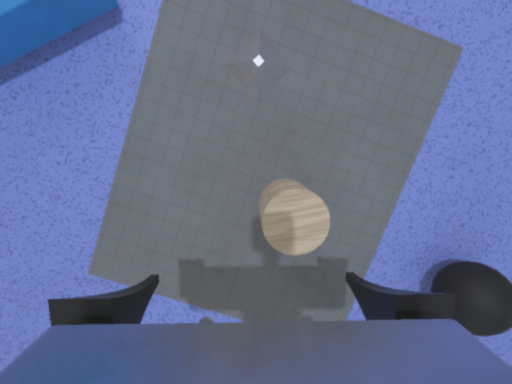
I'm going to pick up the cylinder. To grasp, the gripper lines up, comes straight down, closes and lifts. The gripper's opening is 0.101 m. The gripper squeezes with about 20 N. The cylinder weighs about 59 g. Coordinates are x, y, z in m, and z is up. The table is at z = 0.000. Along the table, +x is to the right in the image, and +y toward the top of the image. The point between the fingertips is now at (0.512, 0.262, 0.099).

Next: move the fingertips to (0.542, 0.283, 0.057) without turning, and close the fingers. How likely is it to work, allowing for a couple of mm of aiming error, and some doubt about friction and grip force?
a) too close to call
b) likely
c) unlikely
a

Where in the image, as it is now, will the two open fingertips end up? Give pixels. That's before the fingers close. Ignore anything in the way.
(222, 219) and (370, 219)
